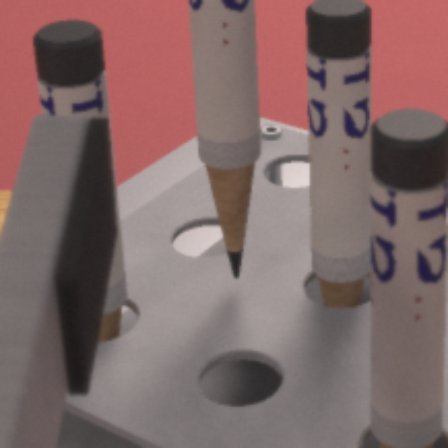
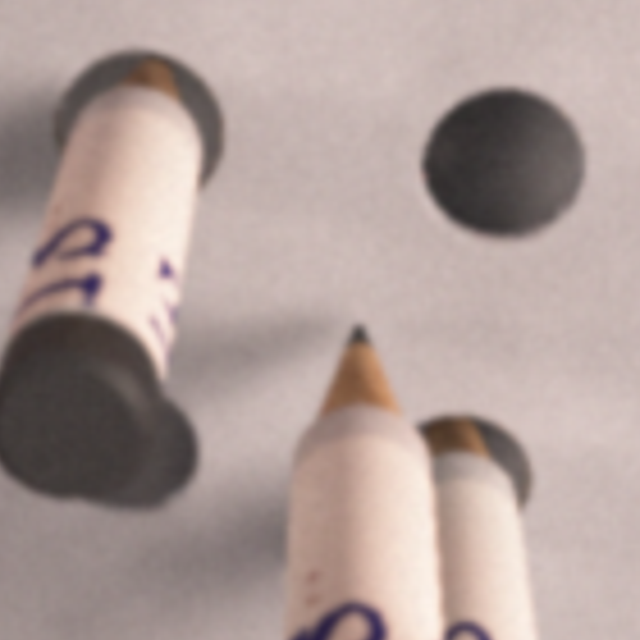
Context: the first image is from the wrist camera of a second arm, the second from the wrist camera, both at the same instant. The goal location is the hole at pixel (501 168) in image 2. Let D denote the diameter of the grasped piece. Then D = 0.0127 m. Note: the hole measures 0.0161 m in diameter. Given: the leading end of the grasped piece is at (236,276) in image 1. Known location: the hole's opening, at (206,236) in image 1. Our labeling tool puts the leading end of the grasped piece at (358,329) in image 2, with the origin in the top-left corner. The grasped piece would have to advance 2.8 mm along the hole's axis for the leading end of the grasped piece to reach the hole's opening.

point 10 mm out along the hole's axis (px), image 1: (204,199)
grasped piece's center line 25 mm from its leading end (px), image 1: (231,173)
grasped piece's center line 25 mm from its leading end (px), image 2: (360,443)
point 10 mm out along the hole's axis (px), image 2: (507,205)
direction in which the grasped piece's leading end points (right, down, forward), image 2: [-0.01, -0.53, 0.85]
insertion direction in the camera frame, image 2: [-0.01, -0.53, 0.85]
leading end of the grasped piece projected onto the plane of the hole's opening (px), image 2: (358,318)
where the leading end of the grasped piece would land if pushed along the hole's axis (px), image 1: (237,287)
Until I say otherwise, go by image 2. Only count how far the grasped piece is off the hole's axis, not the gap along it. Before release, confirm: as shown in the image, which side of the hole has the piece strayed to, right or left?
Left
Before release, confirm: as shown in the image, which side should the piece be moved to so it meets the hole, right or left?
Right
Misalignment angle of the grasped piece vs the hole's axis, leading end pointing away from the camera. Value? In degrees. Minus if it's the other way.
0.0
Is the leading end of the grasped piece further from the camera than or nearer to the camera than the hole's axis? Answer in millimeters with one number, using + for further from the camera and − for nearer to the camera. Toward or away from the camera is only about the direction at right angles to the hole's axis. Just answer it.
+15.0
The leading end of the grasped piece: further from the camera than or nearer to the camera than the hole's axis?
further
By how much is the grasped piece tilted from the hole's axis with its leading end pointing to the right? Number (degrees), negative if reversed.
0.0
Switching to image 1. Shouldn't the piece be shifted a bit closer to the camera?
No
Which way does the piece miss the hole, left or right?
right
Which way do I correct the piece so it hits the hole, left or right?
left
